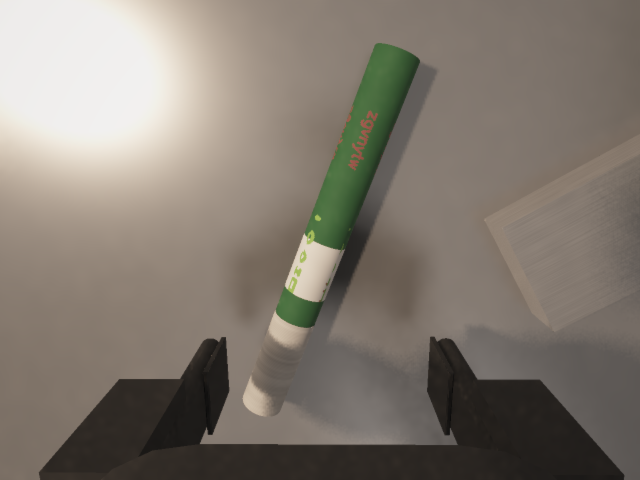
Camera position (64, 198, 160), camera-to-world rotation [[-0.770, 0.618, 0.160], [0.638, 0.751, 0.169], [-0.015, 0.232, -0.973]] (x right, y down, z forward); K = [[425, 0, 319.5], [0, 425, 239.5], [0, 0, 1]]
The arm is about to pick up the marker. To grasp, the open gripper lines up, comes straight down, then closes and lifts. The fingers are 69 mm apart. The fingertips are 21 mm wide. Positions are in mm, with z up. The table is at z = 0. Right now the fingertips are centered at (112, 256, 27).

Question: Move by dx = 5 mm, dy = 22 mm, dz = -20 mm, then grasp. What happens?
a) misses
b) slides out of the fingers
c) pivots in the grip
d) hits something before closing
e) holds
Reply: d
